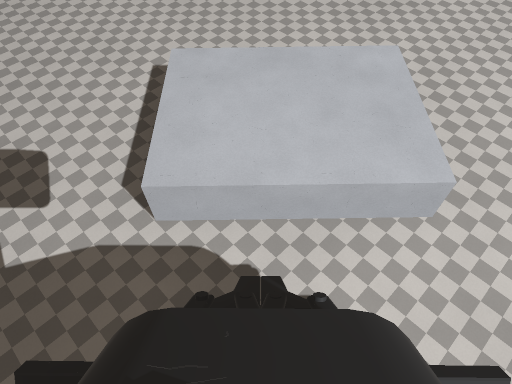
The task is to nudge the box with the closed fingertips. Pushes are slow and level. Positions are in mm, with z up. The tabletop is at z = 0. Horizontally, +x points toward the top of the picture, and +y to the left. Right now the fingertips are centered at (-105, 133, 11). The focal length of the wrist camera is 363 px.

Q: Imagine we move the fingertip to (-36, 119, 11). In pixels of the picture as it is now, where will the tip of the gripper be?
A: (286, 168)

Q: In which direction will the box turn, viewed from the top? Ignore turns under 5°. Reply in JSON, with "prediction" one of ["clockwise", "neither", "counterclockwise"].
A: {"prediction": "neither"}

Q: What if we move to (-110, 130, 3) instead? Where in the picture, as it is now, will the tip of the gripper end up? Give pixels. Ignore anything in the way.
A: (266, 314)

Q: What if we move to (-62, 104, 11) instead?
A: (318, 208)
